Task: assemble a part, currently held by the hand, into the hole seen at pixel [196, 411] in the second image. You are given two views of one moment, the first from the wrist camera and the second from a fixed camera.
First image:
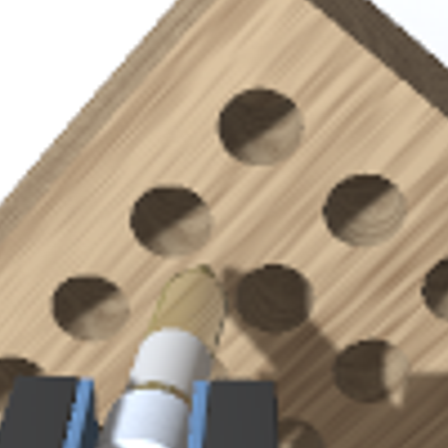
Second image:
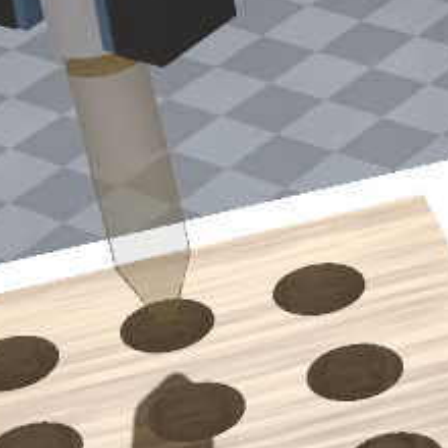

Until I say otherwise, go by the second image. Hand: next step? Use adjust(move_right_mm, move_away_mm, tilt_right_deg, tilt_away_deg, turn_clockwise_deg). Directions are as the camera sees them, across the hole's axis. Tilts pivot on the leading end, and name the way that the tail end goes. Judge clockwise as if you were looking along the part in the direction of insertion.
adjust(1.7, -14.0, 3, -5, 0)
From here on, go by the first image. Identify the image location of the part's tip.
(204, 271)
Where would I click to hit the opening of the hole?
(274, 299)
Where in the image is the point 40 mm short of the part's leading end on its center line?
(157, 417)
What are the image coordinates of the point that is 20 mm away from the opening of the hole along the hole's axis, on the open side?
(272, 368)
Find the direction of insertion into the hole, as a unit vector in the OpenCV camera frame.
[0.02, -0.49, 0.87]
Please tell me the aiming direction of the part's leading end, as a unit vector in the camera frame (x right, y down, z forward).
[0.12, -0.47, 0.88]
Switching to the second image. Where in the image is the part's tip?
(166, 316)
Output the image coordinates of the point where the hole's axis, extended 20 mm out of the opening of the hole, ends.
(174, 286)
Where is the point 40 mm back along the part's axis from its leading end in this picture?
(103, 54)
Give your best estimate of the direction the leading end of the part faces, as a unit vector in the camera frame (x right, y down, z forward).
[0.14, 0.91, 0.39]
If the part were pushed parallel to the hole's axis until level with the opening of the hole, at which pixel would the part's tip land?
(173, 355)
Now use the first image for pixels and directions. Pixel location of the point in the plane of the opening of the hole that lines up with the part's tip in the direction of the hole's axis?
(206, 251)
